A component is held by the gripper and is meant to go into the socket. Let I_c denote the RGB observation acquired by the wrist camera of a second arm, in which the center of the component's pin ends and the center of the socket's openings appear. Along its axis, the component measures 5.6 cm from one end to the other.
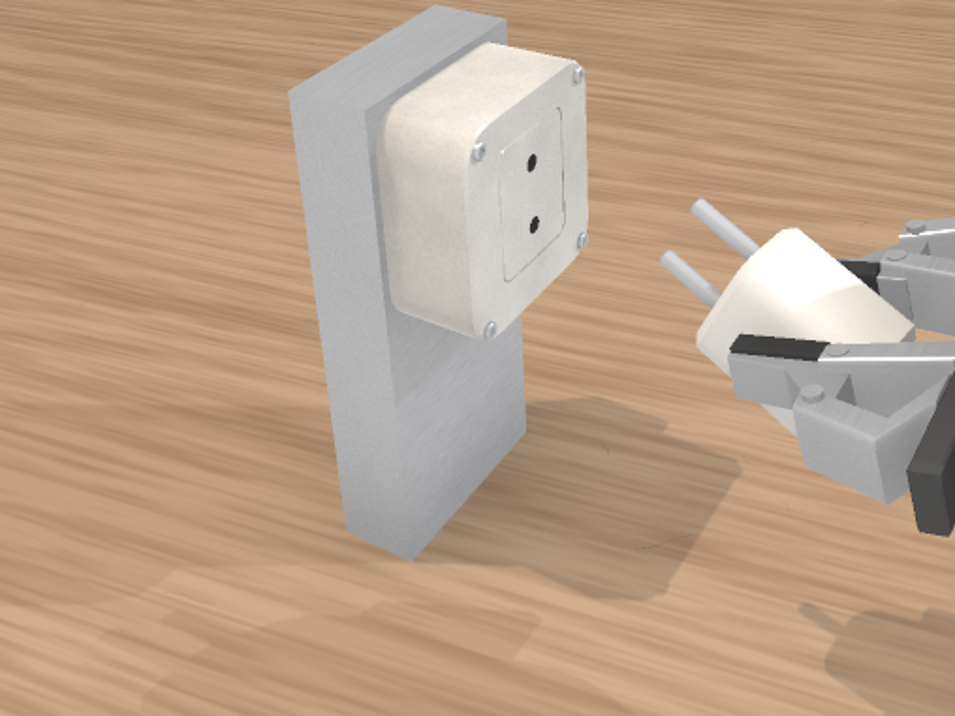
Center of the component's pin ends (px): [679, 230]
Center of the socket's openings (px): [533, 194]
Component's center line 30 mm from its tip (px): [777, 314]
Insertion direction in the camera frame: [-0.84, -0.19, 0.50]
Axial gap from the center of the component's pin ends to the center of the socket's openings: 46 mm
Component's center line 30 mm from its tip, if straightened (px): [799, 263]
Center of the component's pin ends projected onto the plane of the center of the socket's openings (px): [515, 184]

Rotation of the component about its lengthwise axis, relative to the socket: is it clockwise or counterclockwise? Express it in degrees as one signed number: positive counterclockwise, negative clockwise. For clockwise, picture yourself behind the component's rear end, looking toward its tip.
0

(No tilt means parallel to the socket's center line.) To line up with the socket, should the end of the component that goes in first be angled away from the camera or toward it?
away

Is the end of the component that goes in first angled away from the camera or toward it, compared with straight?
toward

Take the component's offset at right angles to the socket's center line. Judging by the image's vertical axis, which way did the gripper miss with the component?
Up

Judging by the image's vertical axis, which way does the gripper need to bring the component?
Down

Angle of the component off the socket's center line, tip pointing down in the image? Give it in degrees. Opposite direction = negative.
-25

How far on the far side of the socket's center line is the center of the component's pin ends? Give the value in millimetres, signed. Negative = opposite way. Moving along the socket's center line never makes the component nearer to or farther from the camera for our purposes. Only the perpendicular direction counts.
-11

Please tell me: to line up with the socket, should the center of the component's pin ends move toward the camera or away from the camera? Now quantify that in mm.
Away, 11 mm
